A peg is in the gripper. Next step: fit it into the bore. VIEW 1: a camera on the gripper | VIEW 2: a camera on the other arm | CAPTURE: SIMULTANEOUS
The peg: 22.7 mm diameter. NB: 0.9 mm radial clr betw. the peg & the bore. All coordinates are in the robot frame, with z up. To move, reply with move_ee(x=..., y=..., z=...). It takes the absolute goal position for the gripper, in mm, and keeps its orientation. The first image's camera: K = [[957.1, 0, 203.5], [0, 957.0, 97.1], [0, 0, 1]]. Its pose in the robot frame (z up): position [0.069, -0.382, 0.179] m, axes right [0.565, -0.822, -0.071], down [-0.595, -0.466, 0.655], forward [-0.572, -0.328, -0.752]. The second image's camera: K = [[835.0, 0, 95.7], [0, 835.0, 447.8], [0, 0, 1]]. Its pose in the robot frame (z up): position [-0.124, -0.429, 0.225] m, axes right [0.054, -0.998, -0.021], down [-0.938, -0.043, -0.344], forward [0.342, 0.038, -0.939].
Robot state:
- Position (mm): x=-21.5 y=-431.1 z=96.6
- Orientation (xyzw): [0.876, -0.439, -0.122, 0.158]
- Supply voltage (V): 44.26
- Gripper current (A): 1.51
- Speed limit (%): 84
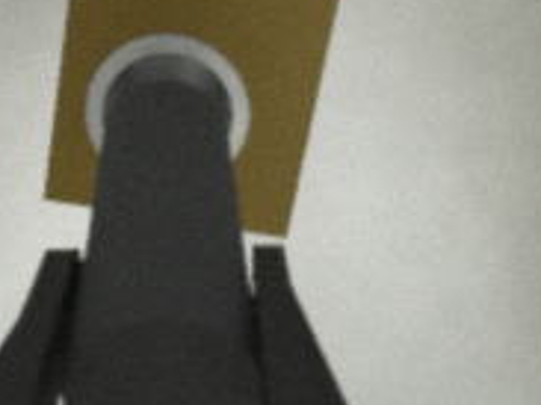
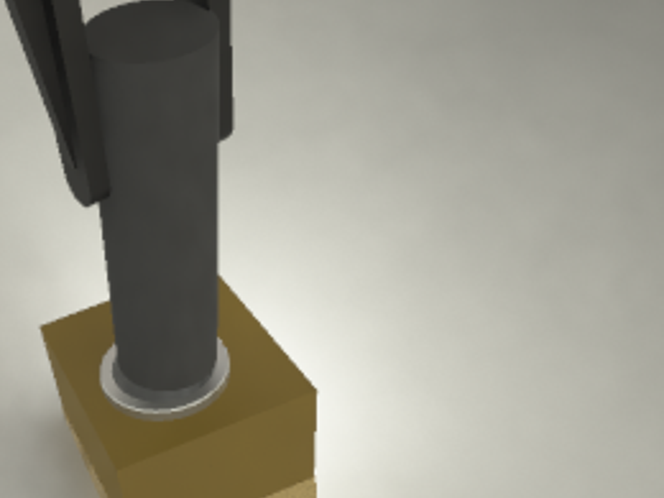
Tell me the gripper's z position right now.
96.6 mm
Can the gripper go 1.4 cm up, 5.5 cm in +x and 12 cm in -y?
move_ee(x=33.5, y=-551.1, z=110.6)
